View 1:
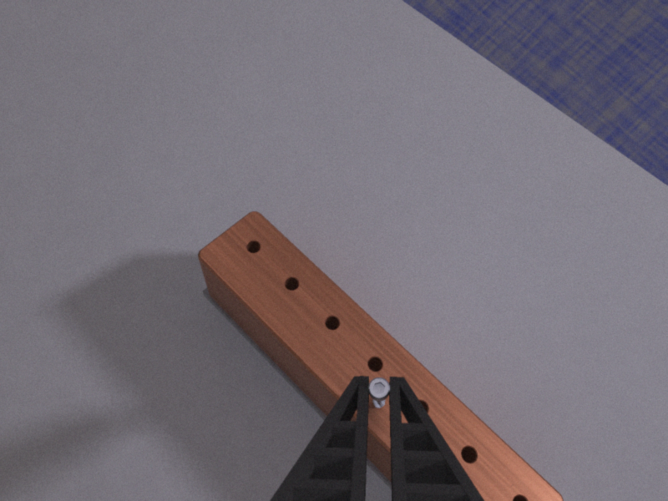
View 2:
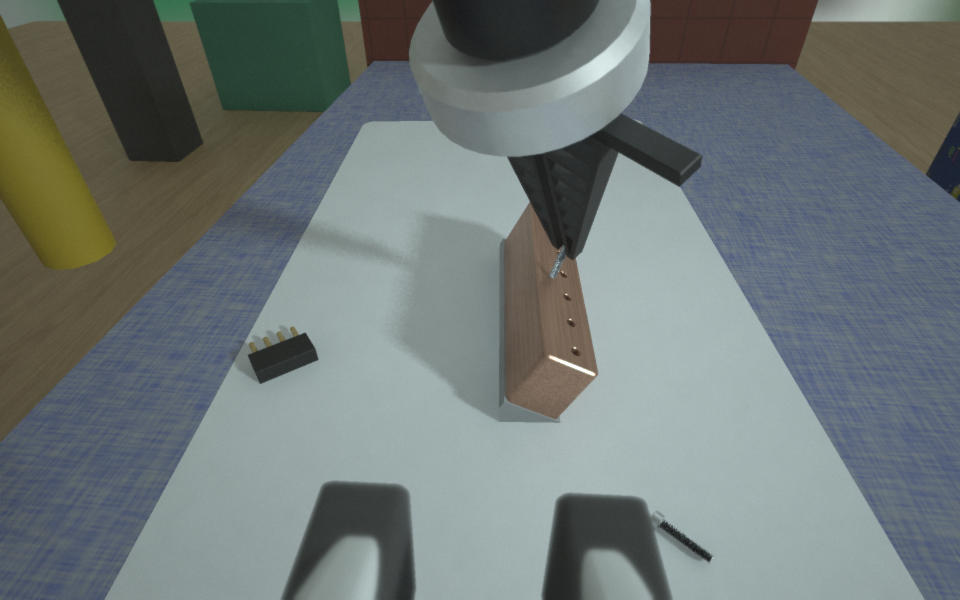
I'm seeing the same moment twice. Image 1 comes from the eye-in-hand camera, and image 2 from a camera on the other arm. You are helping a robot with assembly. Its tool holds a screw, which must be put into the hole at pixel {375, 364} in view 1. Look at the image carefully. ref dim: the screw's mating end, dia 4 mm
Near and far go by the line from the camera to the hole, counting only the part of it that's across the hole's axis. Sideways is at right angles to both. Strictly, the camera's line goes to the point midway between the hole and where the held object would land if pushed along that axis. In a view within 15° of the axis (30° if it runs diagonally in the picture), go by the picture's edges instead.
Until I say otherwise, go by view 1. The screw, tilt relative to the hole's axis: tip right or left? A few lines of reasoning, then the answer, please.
Tip at [379, 401]
20 mm back along its center line: [379, 391]
If it were straight, that would be at [390, 388]
The difference has a component of 11.7 px left
At about 3.35 px/mm, that's 11.7 / 3.35 = 3.5 mm
Its tail end leans asin(3.5 / 20) = 10° that way, so its tip points right
So: right
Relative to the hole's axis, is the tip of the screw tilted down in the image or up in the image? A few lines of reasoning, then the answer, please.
Tip at [379, 401]
20 mm back along its center line: [379, 391]
If it were straight, that would be at [390, 388]
The difference has a component of 3.0 px down in the image
At about 3.43 px/mm, that's 3.0 / 3.43 = 0.9 mm
Its tail end leans asin(0.9 / 20) = 3° that way, so its tip points up in the image
So: up
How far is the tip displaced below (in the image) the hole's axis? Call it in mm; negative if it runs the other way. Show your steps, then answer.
Tip at [379, 401], hole at [375, 364]
Gap along the axis ≈ 1.4 mm
Pushed straight in, it lands at [378, 402]
Its miss has a component of 38.7 px down in the image
Scale that way ≈ 2.98 px/mm
Offset = 38.7 / 2.98 = 13.0 mm
So: 13.0
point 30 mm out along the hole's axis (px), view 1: [392, 336]
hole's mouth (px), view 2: [563, 274]
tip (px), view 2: [552, 276]
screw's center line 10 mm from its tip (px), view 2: [559, 260]
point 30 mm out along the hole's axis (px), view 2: [594, 233]
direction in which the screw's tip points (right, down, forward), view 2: [-0.30, 0.79, 0.53]
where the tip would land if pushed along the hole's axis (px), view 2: [551, 278]
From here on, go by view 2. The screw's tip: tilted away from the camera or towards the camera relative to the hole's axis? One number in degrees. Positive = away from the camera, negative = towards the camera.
-1
